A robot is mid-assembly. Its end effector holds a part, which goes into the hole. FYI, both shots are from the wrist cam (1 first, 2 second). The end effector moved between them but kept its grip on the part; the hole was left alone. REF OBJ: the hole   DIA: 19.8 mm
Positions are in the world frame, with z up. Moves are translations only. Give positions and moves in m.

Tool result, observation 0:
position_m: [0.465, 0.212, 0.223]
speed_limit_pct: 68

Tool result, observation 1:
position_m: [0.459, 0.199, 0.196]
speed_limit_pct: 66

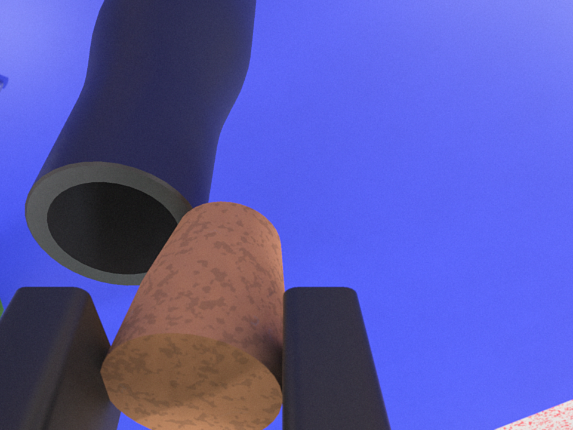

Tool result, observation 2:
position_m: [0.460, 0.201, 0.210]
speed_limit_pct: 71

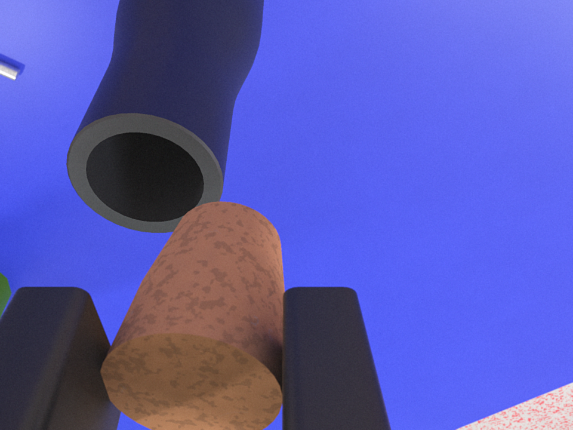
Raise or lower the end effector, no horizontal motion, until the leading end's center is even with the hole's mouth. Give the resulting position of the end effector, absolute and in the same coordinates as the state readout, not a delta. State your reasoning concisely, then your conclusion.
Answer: Now at [0.460, 0.201, 0.210]
Move by [0.000, 0.000, -0.016]
x: 0.460 + 0.000 = 0.460
y: 0.201 + 0.000 = 0.201
z: 0.210 - 0.016 = 0.194
Answer: [0.460, 0.201, 0.194]
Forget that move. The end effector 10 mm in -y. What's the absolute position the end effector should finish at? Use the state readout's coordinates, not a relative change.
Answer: [0.460, 0.191, 0.210]
